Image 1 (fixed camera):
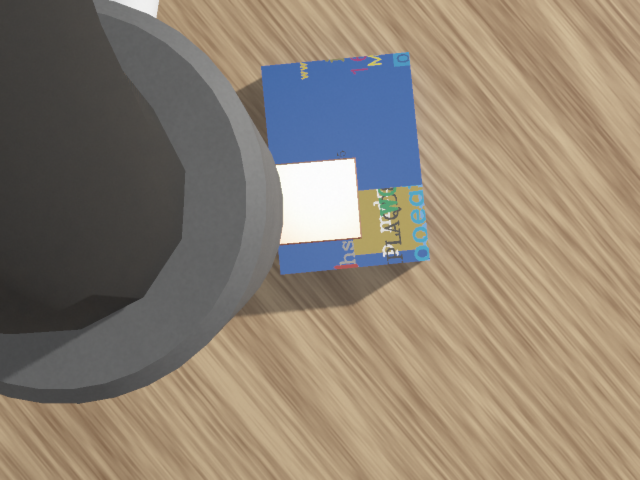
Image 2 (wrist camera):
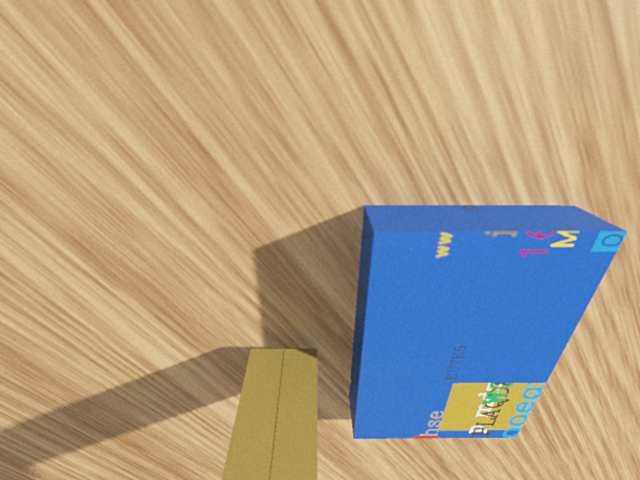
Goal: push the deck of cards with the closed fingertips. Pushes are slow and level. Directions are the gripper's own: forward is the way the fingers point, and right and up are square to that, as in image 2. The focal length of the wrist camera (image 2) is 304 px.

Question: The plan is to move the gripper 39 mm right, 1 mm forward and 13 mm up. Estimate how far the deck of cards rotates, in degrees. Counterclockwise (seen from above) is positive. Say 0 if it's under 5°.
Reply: 0

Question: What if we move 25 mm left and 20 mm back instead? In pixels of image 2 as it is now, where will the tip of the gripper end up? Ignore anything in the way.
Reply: (195, 418)

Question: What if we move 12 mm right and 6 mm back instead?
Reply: (319, 377)
